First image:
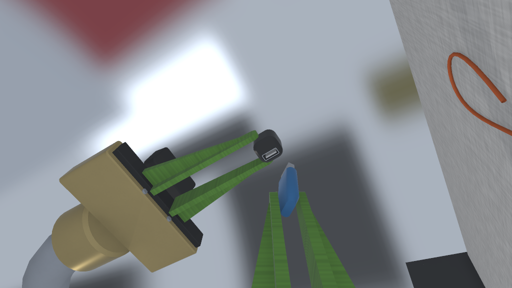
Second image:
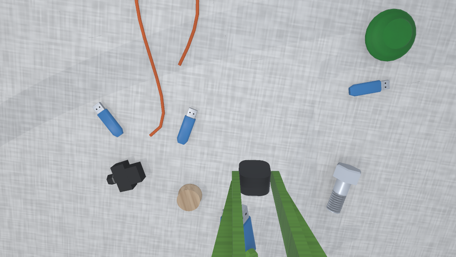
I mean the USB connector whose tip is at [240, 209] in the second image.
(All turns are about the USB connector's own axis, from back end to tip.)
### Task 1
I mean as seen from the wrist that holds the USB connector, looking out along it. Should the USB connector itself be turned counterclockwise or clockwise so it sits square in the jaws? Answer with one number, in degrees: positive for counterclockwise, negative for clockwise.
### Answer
25
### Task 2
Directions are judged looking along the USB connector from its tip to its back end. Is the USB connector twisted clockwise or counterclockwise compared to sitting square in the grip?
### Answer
counterclockwise
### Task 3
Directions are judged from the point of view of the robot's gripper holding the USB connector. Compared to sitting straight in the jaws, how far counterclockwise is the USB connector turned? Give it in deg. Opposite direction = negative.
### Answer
-25
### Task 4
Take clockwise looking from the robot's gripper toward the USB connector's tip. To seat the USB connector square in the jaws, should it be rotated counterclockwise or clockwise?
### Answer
counterclockwise
